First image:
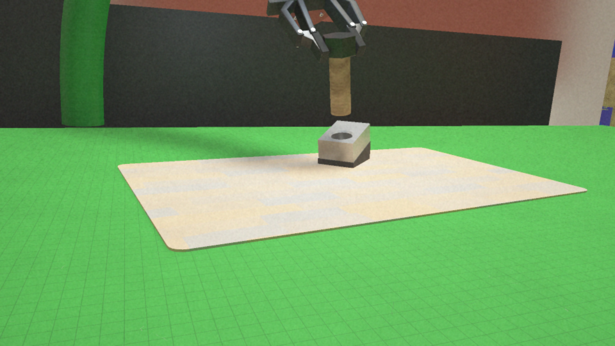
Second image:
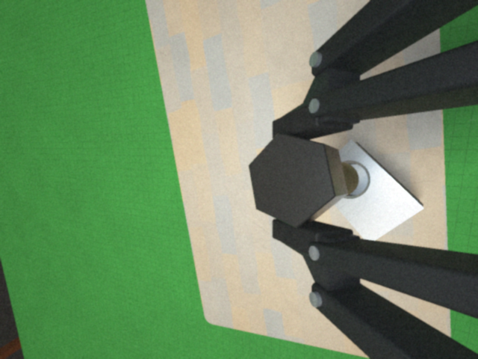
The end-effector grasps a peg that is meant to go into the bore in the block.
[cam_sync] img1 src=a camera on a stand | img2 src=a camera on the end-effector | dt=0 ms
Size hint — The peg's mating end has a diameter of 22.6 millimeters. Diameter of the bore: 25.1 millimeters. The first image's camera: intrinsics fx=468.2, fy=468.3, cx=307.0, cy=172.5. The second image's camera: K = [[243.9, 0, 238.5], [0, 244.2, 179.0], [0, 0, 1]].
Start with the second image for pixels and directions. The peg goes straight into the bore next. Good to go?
Yes. It's lined up and straight, so push it straight in.
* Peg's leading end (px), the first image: [340, 112]
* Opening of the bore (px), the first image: [341, 134]
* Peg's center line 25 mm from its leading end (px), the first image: [340, 91]
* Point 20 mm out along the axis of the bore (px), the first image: [341, 118]
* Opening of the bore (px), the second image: [348, 179]
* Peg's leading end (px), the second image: [340, 179]
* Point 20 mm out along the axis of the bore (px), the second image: [342, 179]
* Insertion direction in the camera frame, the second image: [0.57, 0.00, 0.82]
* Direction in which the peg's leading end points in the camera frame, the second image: [0.57, 0.00, 0.82]
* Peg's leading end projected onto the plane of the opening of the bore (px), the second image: [348, 179]
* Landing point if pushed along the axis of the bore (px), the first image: [341, 134]
